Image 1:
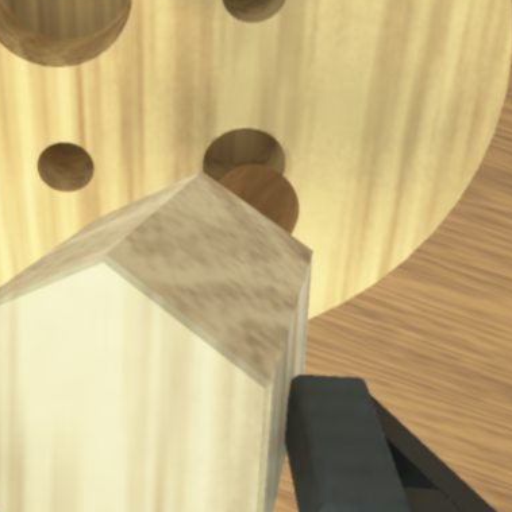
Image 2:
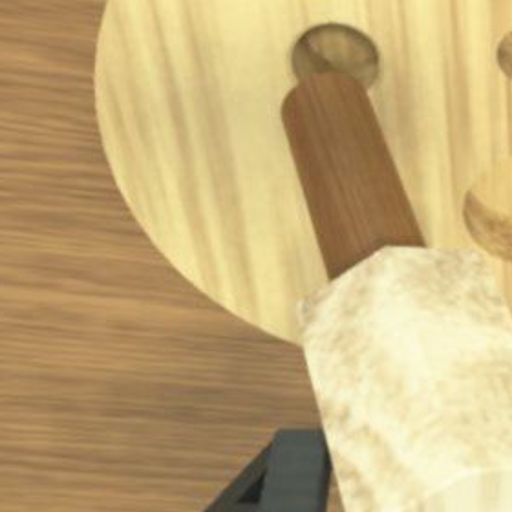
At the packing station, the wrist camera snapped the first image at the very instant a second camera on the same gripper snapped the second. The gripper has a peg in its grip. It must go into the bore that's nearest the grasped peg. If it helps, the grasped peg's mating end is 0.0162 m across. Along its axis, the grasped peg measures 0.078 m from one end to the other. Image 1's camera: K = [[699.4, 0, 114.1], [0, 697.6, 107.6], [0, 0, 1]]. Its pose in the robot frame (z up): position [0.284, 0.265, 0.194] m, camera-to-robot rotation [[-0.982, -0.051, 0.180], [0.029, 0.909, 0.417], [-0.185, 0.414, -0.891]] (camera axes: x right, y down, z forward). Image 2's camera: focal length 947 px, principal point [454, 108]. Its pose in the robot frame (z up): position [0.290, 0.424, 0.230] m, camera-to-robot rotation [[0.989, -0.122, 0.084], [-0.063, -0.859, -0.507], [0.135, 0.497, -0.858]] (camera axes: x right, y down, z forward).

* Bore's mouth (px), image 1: [244, 167]
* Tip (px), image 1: [255, 206]
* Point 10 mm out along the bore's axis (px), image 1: [250, 192]
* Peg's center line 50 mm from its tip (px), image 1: [185, 309]
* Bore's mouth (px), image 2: [334, 65]
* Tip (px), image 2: [324, 106]
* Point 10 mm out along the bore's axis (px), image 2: [328, 90]
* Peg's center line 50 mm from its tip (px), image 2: [403, 338]
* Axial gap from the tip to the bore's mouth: 15 mm
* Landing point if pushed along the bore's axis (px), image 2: [333, 66]
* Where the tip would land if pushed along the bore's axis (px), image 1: [245, 166]

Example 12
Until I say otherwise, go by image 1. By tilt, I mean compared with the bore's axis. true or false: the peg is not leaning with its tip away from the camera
false

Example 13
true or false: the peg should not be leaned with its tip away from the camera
true

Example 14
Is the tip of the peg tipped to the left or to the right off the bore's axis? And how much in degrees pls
Right, 13 degrees

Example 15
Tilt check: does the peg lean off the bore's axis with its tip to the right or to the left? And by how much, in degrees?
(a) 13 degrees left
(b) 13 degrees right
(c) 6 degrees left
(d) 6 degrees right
b
